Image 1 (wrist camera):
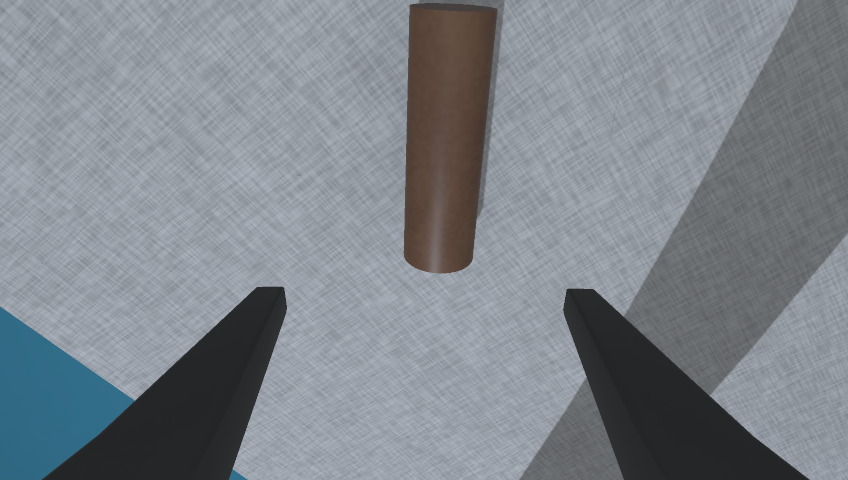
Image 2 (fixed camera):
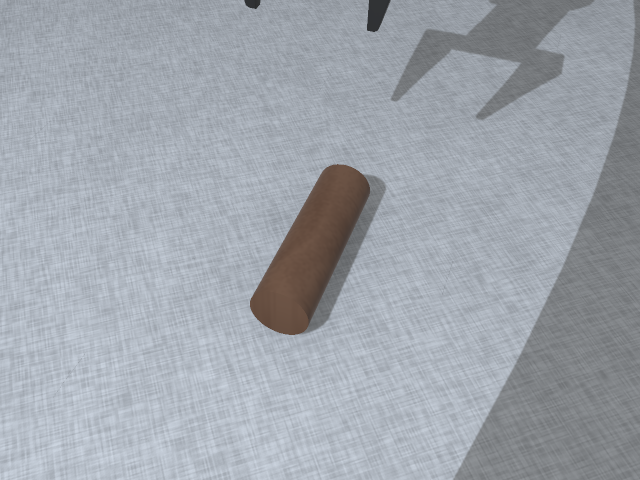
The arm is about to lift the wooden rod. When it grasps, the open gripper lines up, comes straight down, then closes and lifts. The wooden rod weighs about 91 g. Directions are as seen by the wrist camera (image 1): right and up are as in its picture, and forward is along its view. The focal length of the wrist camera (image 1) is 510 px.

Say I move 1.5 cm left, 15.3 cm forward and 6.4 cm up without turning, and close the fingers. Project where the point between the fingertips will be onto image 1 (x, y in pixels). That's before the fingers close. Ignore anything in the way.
(396, 142)

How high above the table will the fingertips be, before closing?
0.9 cm

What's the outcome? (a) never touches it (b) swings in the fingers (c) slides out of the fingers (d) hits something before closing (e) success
d
